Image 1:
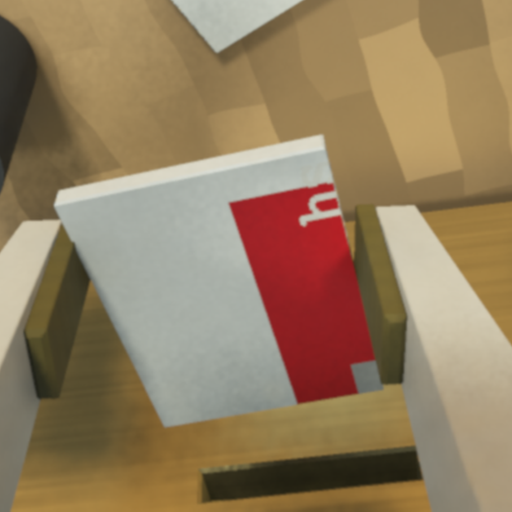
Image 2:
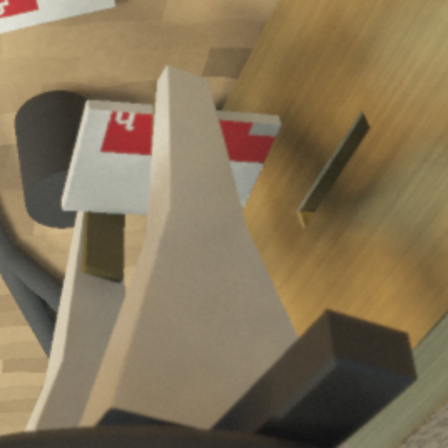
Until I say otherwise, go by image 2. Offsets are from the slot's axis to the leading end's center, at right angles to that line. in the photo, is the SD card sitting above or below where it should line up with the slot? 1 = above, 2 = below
2
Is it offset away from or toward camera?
Away
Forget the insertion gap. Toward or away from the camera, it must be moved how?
Toward the camera
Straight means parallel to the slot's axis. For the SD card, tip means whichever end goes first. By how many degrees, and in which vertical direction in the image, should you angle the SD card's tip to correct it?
2° down
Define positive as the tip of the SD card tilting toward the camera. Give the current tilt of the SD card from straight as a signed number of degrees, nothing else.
7
